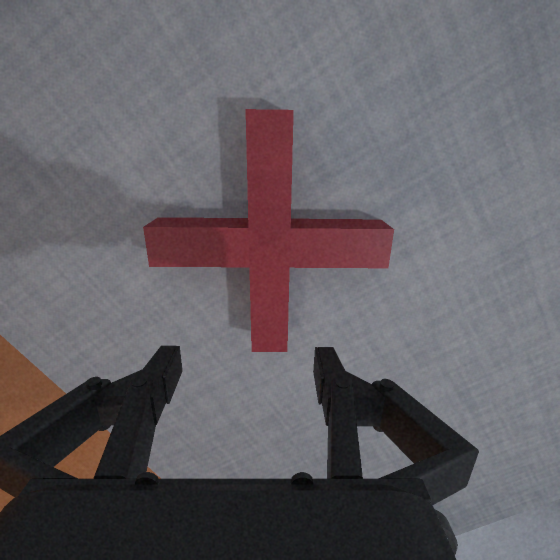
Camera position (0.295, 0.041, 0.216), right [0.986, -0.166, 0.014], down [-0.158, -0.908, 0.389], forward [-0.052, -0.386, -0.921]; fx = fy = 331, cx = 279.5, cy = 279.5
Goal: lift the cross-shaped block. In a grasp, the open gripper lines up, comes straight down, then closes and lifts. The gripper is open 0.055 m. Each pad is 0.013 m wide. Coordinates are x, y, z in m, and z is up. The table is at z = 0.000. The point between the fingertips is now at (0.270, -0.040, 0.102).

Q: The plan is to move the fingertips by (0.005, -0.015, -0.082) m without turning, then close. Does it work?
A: Yes.

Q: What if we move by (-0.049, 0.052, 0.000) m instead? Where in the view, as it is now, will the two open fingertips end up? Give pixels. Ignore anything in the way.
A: (10, 260) and (163, 262)

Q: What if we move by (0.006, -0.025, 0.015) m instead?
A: (204, 430) and (341, 430)

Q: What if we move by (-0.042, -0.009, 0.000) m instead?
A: (92, 389) and (220, 390)
